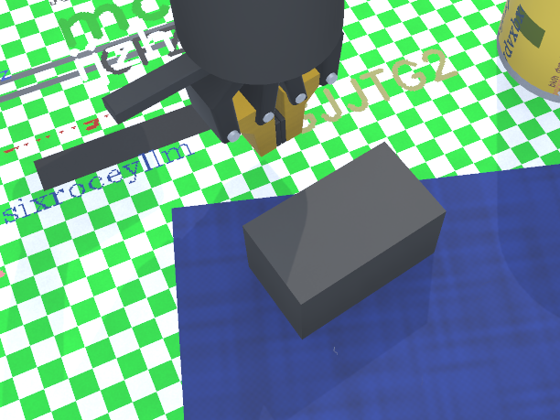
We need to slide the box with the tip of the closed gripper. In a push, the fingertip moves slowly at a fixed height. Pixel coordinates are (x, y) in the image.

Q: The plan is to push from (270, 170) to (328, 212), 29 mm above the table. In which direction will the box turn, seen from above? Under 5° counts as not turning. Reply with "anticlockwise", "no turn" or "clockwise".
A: no turn
